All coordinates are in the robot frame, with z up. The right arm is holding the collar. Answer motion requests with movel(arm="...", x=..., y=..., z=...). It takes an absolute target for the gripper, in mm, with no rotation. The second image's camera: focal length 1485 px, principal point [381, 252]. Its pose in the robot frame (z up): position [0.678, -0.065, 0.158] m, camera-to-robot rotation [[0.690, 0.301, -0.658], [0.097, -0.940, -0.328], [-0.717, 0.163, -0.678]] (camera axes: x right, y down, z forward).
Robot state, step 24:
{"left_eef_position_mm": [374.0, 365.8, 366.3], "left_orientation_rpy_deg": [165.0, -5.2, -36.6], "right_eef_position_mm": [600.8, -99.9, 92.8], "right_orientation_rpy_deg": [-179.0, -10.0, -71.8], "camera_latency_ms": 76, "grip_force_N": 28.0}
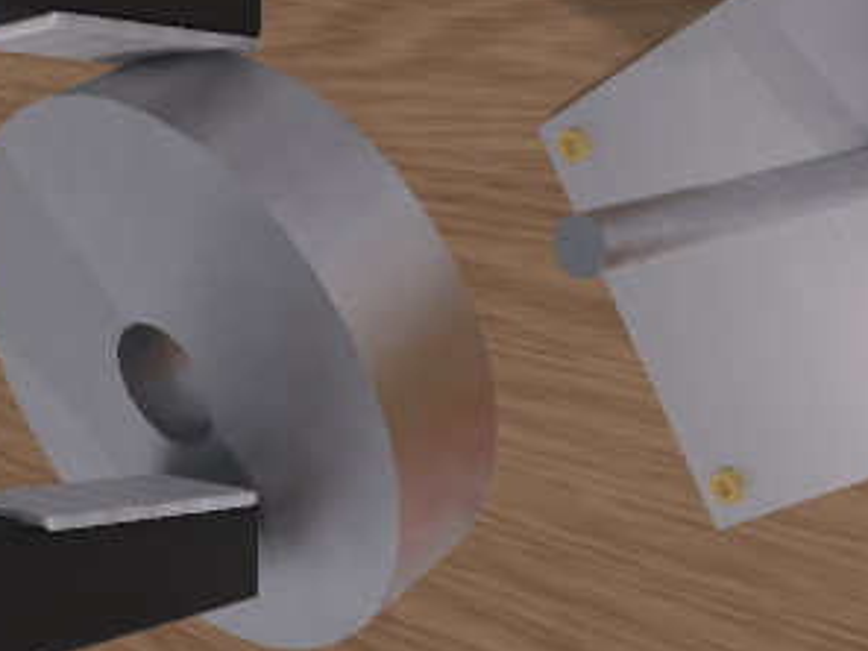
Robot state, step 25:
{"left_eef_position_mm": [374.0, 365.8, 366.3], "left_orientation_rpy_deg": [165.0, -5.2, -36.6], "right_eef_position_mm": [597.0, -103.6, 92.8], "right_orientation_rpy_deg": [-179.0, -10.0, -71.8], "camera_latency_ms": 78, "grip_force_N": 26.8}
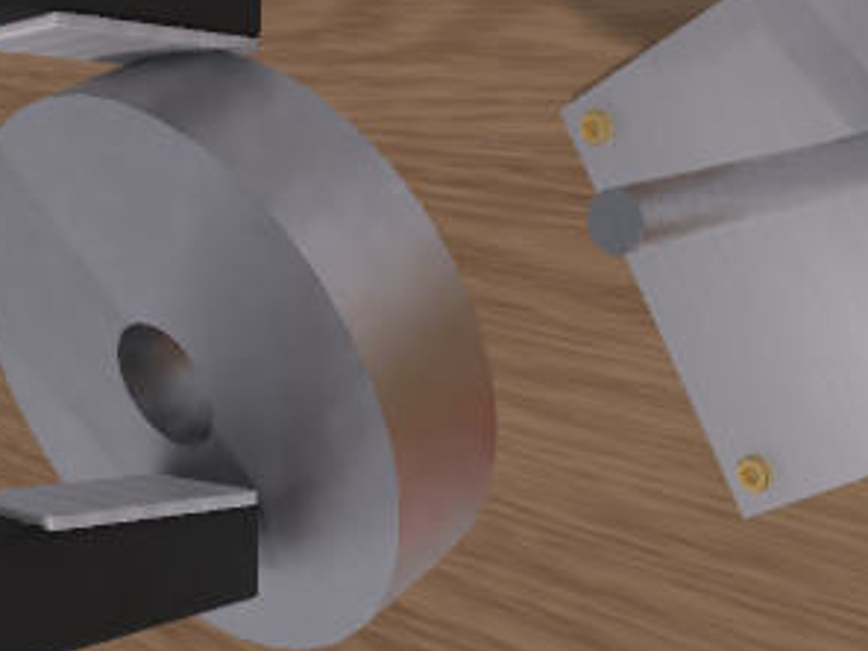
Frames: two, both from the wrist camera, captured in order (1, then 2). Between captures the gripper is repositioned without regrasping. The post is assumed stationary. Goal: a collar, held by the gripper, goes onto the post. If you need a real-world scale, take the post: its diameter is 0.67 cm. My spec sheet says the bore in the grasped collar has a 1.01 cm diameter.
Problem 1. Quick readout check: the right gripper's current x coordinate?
597.0
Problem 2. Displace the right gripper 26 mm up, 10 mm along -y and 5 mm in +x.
movel(arm="right", x=602.0, y=-113.6, z=118.8)
